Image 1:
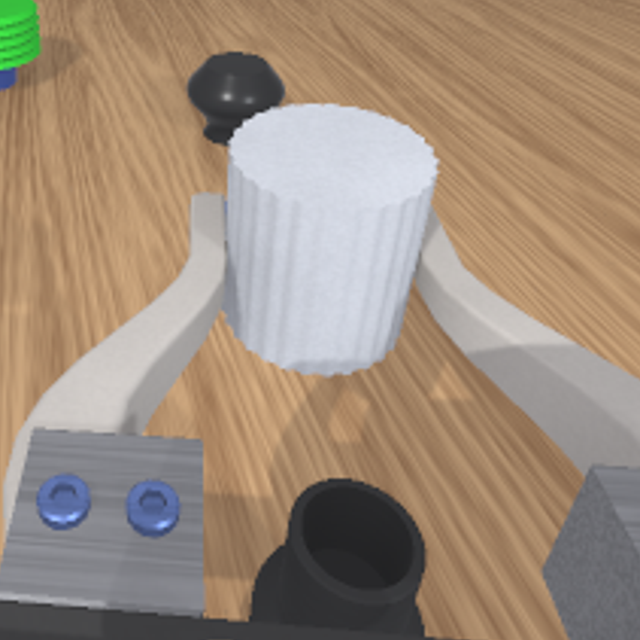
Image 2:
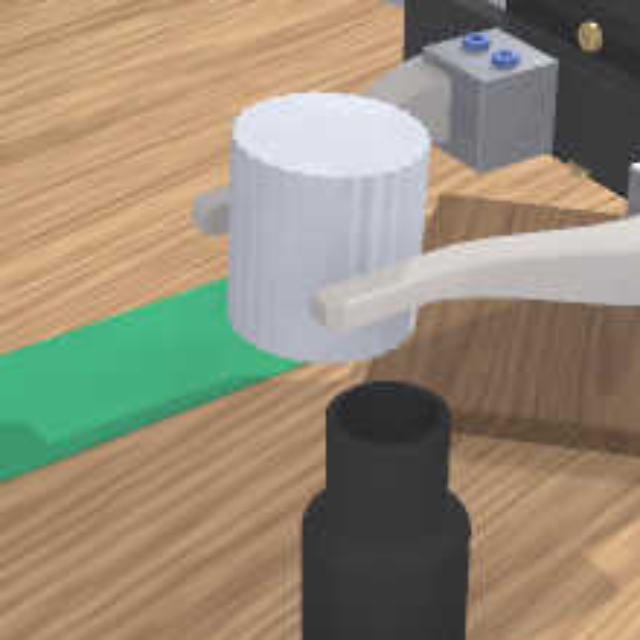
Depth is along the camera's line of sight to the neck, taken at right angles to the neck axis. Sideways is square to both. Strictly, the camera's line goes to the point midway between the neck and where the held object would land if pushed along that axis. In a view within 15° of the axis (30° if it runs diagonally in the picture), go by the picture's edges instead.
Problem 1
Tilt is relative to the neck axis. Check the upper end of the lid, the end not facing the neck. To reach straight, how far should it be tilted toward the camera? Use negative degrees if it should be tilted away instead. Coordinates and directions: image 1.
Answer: -3°
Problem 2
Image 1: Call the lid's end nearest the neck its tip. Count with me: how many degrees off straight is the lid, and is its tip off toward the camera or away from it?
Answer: 3 degrees, away from the camera.
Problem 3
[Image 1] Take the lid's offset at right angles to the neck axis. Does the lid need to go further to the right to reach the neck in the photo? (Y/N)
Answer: Y
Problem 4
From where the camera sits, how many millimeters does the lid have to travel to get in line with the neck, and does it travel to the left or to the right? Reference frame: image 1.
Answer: 13.6 mm, to the right
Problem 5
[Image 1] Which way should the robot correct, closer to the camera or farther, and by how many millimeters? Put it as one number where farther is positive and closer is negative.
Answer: -15.7 mm
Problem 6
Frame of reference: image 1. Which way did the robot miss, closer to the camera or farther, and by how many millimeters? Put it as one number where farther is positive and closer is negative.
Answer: +15.7 mm
